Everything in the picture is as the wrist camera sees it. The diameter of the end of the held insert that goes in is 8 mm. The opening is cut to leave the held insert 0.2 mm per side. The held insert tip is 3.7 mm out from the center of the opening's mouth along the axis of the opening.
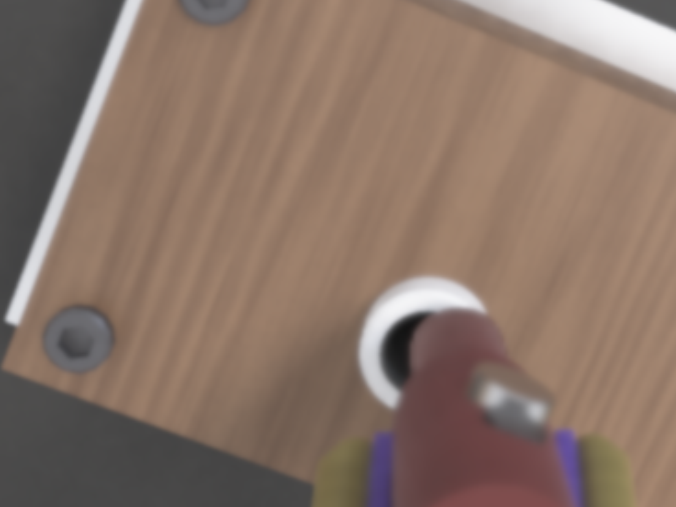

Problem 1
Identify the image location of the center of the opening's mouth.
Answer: [426, 355]
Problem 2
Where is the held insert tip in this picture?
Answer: [458, 349]
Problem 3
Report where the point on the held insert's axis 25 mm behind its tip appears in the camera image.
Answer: [477, 470]
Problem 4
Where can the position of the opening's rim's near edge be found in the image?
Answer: [429, 310]
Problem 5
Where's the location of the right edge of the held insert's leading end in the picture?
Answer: [502, 351]
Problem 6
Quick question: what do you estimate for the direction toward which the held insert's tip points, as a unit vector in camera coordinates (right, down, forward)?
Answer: [-0.12, -0.19, 0.97]
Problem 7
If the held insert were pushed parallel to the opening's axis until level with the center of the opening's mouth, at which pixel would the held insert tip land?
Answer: [458, 336]
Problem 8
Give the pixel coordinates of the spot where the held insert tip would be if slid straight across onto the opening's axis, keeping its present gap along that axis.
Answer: [424, 369]
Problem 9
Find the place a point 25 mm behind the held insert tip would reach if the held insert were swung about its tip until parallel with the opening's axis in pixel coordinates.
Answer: [454, 469]
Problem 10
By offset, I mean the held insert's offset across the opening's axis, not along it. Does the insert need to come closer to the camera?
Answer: No.
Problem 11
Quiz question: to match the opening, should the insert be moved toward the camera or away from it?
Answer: Away from it
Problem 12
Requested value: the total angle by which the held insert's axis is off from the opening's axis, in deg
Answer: 4 deg
